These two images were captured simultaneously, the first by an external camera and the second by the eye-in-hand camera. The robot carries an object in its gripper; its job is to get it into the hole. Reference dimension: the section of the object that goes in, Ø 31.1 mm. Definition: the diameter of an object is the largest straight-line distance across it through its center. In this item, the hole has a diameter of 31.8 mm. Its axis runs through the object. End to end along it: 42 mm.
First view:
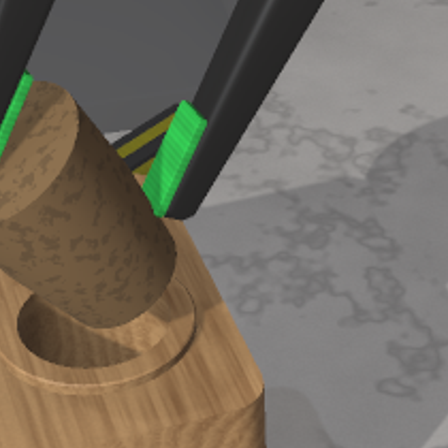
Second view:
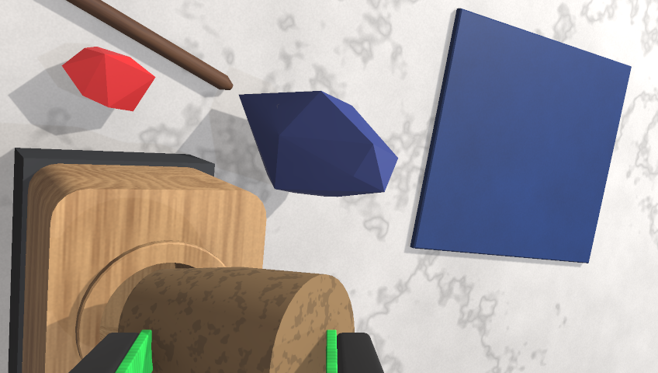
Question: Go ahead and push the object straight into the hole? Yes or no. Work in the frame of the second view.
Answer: No. Tilt the object's rear end 30° to the left and 2° toward the bottom of the picture, pivoting on its leading end. Shift the object 5 mm to the right and 6 mm toward the bottom of the picture. Then slide it straight in.
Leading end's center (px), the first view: [121, 274]
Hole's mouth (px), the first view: [93, 317]
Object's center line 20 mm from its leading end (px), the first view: [67, 219]
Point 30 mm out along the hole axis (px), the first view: [81, 198]
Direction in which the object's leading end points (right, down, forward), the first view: [0.49, 0.55, 0.68]
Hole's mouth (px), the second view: [164, 323]
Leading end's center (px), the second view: [159, 323]
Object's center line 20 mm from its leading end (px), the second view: [228, 338]
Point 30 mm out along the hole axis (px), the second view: [204, 370]
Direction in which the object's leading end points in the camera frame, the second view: [-0.87, -0.06, 0.49]
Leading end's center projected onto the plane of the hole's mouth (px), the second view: [144, 305]
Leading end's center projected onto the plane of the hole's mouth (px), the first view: [126, 327]

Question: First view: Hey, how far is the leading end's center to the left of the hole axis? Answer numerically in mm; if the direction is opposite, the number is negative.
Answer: -6

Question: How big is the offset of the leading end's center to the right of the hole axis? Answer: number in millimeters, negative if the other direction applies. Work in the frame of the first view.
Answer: 6
